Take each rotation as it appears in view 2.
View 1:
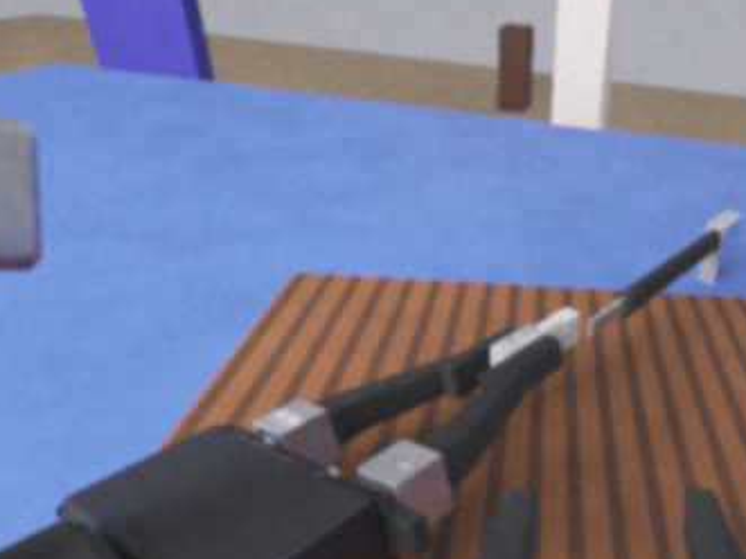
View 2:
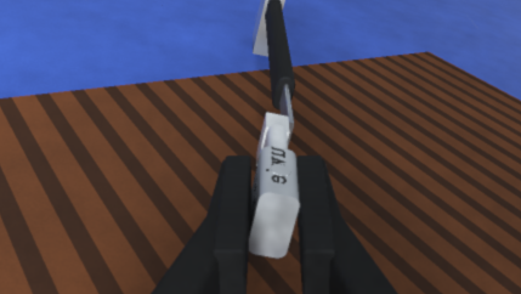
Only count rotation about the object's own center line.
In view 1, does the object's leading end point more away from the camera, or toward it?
away

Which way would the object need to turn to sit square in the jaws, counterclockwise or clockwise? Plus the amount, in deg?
counterclockwise, 13°
